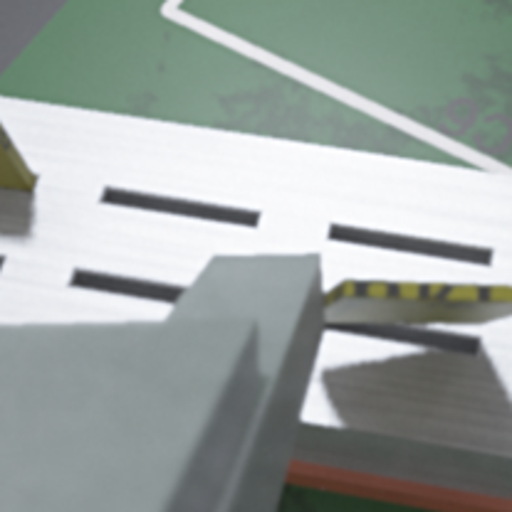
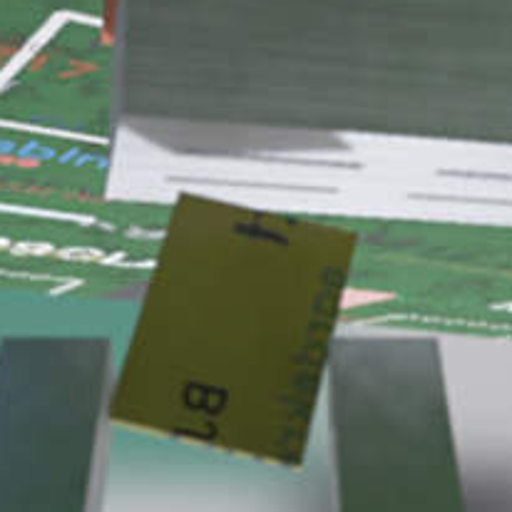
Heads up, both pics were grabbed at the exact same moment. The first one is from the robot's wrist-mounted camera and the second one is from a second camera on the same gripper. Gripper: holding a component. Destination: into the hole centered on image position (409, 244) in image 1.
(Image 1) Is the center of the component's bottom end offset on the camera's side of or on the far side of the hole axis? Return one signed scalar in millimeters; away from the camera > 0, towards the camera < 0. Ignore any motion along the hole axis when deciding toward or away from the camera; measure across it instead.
-13.4

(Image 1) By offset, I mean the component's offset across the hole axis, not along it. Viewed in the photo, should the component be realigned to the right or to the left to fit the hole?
Right

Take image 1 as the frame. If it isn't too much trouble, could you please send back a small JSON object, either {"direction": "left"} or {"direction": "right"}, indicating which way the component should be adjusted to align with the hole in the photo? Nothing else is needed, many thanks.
{"direction": "right"}

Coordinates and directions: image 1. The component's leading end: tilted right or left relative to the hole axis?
Left

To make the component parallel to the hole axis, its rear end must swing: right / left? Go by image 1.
Left

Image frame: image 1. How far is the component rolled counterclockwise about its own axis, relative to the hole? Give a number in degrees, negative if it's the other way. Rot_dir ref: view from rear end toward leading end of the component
11

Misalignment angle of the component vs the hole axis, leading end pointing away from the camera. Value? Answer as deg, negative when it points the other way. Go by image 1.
15

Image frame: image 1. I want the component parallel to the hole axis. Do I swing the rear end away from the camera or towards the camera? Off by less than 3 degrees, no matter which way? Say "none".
Away
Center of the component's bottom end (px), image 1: (392, 316)
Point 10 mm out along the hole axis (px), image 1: (409, 215)
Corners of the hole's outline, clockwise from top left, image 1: (331, 223), (492, 249), (490, 265), (327, 238)
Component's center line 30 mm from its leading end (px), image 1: (448, 292)
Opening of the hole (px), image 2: (252, 185)
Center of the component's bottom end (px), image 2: (268, 213)
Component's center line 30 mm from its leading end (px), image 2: (207, 429)
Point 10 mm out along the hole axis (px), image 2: (251, 254)
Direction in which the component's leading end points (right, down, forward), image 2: [0.24, -0.89, 0.39]
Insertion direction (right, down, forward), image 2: [0.02, -0.99, 0.16]
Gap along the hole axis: 7.3 mm
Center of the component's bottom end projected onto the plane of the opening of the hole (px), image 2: (269, 159)
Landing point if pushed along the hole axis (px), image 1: (393, 333)

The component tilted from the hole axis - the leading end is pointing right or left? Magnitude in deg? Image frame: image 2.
Right, 13 degrees

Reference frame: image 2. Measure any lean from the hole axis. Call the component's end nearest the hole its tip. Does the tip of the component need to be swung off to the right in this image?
No.
